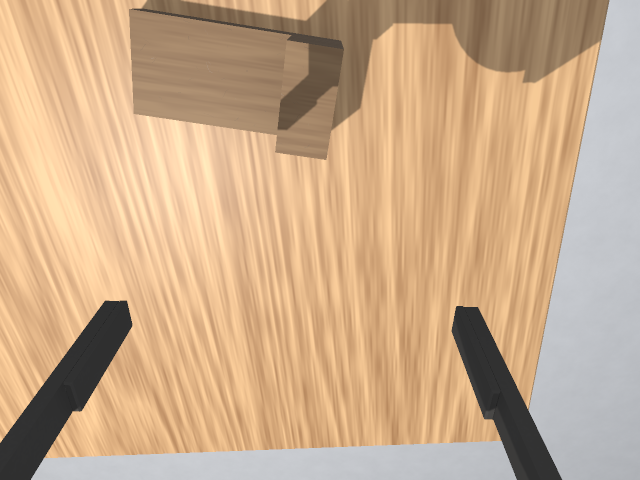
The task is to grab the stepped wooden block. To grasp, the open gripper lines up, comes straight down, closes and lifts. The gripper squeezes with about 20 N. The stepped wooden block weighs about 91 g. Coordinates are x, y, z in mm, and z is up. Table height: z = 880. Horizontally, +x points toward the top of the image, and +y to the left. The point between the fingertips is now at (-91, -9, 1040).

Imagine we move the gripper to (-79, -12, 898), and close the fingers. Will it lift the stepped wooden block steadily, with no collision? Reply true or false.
false

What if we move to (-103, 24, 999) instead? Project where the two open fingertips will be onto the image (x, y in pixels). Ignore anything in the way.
(93, 276) and (344, 280)

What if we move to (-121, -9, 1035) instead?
(150, 371) and (439, 377)

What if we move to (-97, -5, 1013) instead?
(149, 283) and (423, 287)

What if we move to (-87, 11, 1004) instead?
(112, 246) and (380, 250)

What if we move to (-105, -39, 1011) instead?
(241, 297) and (506, 301)

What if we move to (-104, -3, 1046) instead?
(111, 358) and (432, 364)

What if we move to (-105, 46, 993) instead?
(50, 271) and (293, 275)
